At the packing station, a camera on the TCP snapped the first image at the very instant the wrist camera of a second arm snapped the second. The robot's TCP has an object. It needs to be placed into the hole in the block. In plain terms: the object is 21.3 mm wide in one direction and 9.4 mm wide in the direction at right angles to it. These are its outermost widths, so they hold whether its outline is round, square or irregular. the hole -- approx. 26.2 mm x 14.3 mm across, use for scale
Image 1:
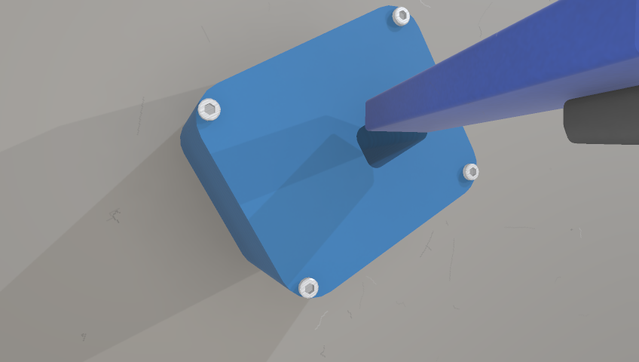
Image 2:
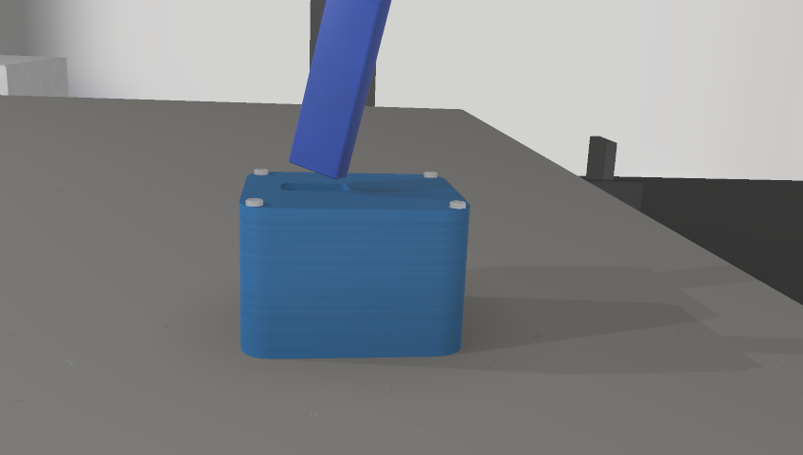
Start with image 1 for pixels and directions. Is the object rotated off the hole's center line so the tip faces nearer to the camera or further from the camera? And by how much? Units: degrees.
further, 12.8°

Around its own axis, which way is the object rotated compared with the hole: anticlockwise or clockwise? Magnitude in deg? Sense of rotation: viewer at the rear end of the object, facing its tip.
clockwise, 29.4°

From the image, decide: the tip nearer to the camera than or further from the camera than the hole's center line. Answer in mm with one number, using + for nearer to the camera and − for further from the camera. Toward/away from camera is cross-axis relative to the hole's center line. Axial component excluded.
2.0
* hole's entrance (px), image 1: (393, 133)
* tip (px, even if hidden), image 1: (398, 116)
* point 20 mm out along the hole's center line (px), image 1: (432, 125)
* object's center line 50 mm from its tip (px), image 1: (496, 85)
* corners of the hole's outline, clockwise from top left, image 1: (352, 132), (413, 96), (430, 135), (372, 172)
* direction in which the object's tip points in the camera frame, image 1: [-0.17, -0.04, 0.98]
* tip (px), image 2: (317, 169)
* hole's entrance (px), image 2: (315, 187)
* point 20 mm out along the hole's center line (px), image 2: (315, 135)
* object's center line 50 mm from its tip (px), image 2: (349, 37)
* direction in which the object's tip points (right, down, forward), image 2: [-0.26, 0.93, 0.27]
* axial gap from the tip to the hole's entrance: 7.7 mm
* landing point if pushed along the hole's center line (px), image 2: (317, 189)
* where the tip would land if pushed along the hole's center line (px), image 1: (385, 120)
